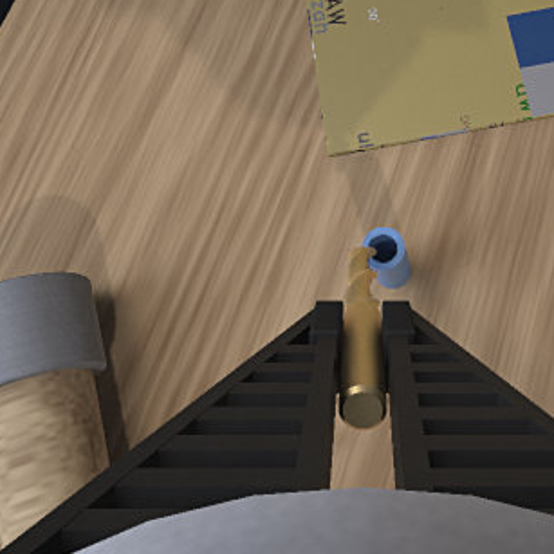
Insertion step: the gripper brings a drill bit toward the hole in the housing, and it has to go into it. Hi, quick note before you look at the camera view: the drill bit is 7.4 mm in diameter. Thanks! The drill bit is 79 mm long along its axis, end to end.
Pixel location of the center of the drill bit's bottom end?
(362, 252)

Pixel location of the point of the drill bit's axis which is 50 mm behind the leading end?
(362, 329)

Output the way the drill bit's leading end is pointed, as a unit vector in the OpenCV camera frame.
[0.00, -0.17, 0.99]

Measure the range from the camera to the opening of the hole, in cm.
18.1 cm

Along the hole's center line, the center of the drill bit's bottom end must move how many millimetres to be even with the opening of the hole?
Unclear when looking along the axis: probably 0 to 15 mm. A side view would settle it.

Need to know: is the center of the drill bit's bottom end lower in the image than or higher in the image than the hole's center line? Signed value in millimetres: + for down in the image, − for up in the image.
1.8

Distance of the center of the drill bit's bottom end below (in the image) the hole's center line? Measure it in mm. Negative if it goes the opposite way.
1.8

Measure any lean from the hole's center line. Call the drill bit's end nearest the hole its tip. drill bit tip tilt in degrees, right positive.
-6.0

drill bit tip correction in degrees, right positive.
6.0

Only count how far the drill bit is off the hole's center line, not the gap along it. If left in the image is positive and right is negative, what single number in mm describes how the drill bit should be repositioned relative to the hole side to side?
-5.2 mm

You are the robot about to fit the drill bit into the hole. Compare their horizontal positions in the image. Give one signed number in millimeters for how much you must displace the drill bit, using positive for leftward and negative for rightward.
-5.2 mm

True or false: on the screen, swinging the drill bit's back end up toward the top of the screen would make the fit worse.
False

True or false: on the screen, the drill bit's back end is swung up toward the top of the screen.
False

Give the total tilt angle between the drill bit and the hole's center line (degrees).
29.7°
